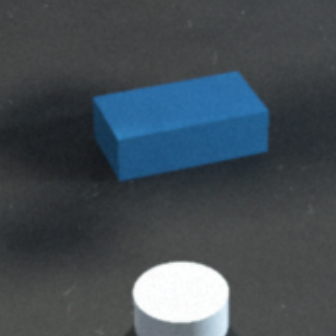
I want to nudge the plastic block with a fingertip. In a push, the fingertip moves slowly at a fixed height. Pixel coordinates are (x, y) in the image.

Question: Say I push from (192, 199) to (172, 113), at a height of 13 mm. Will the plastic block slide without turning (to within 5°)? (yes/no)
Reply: no
